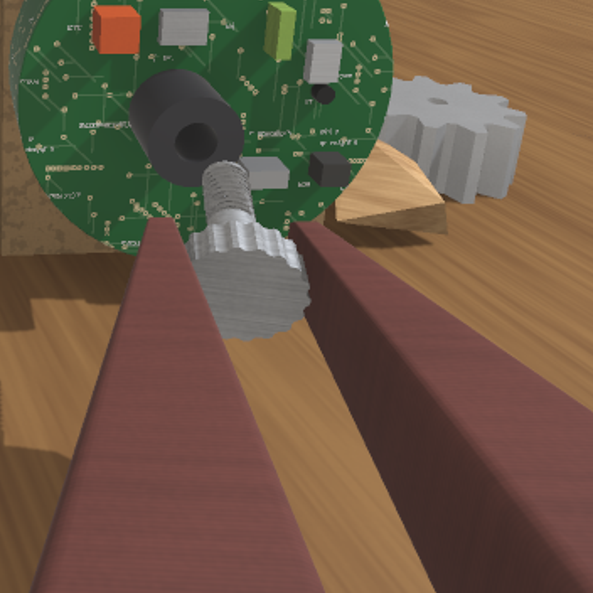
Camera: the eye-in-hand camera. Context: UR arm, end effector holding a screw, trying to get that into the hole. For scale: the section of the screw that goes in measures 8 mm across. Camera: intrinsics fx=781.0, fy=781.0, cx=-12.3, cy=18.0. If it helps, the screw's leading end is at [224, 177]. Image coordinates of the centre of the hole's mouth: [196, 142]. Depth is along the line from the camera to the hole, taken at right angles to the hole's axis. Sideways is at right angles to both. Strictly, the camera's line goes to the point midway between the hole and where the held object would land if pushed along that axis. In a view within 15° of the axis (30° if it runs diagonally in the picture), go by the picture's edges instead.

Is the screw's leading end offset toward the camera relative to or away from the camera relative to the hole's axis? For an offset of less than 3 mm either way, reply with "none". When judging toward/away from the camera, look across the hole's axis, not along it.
none
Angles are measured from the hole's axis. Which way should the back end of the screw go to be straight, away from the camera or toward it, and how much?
Toward the camera, 2 degrees.
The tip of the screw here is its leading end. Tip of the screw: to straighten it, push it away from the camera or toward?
Away
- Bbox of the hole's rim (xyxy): [174, 122, 217, 162]
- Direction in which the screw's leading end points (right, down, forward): [0.17, -0.47, 0.86]
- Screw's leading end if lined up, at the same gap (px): [224, 181]
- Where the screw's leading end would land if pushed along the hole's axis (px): [196, 139]
